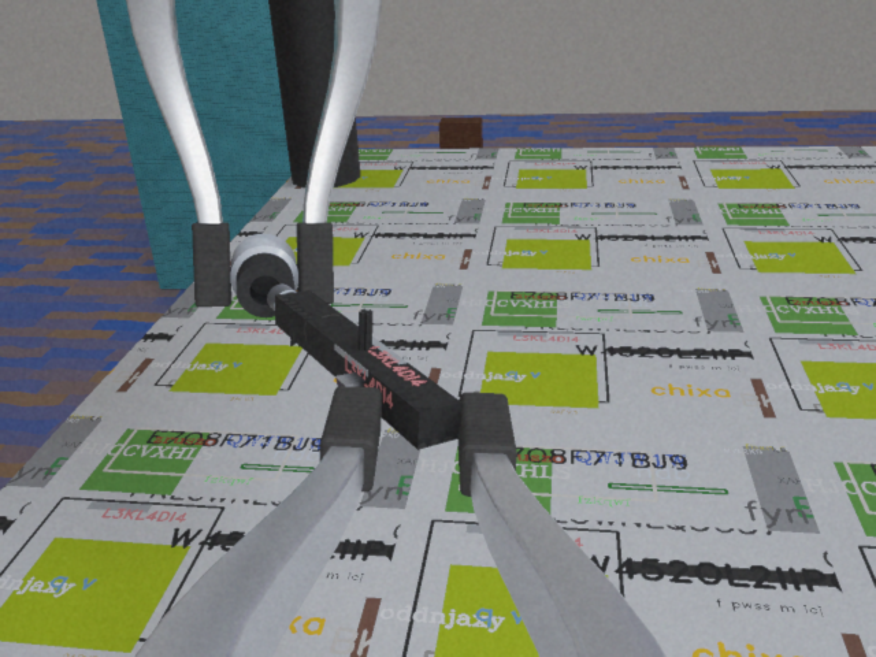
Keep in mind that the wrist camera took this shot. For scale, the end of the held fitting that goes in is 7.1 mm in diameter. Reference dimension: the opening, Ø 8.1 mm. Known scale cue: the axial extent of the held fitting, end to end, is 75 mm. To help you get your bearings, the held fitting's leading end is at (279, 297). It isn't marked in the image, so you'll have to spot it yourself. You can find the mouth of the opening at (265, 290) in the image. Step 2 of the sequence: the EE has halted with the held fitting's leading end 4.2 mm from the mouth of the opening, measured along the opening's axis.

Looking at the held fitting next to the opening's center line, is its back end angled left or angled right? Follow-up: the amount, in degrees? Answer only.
20 degrees right
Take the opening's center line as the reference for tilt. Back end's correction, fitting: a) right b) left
b
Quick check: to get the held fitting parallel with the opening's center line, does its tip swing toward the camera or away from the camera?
Away
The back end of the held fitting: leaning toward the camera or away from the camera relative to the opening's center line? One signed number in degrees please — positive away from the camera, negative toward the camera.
2
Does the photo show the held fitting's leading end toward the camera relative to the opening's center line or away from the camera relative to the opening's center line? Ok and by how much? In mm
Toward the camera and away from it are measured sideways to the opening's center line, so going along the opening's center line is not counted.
0.6 mm away
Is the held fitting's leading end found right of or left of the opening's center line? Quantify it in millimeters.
3.4 mm right
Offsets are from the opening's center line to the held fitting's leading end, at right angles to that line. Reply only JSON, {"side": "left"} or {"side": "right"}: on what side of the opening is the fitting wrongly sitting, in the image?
{"side": "right"}
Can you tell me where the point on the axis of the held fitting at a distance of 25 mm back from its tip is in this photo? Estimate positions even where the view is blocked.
(322, 331)
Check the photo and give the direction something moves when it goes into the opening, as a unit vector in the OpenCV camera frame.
[-0.20, -0.36, 0.91]
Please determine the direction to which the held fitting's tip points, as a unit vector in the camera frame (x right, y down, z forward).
[-0.53, -0.34, 0.77]
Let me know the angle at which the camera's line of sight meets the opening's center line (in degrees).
19
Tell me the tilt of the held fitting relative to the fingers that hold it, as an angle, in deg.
33
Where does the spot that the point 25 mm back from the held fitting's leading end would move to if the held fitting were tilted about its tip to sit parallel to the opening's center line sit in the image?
(284, 333)
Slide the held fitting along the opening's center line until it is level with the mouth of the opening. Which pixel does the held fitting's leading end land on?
(279, 291)
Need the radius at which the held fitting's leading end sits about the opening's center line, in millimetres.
3.4
